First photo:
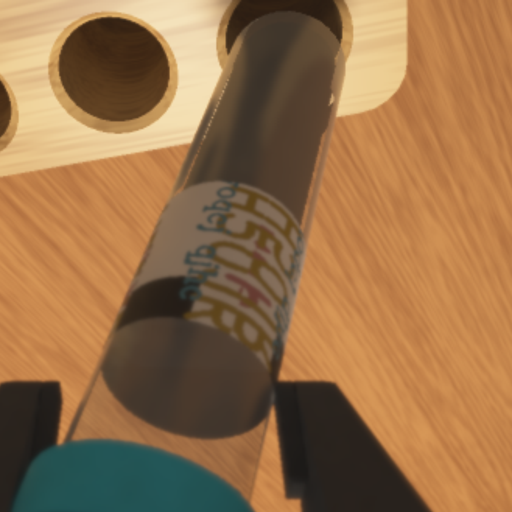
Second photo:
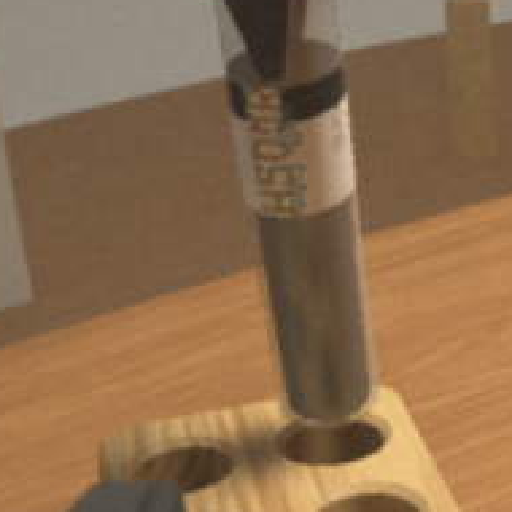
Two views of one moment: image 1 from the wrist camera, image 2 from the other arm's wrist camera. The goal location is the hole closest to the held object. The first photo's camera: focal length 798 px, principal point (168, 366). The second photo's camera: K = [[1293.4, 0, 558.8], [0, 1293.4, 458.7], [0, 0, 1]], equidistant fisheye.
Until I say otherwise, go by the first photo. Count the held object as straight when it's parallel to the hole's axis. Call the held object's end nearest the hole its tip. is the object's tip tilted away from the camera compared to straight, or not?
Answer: yes
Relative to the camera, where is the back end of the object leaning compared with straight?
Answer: Toward the camera
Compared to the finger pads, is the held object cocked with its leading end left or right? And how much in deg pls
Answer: Right, 15°
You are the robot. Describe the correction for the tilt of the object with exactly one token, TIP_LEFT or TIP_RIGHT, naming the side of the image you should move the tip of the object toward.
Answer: TIP_LEFT
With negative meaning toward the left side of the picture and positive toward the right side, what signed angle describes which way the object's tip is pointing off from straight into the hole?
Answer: +12°
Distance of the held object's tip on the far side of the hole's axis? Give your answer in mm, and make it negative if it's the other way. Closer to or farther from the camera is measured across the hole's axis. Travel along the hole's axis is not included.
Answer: 0.2
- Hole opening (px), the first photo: (284, 42)
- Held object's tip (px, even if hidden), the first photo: (287, 67)
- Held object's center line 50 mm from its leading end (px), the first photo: (240, 211)
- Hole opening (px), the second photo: (333, 436)
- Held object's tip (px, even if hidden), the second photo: (329, 399)
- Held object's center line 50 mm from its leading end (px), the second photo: (304, 223)
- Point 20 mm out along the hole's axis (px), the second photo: (324, 363)
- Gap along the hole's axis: 10.3 mm
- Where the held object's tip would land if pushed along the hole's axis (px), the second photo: (334, 436)
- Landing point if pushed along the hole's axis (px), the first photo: (284, 43)
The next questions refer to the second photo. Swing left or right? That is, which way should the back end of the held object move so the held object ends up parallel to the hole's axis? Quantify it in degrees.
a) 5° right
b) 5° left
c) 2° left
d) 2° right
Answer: d
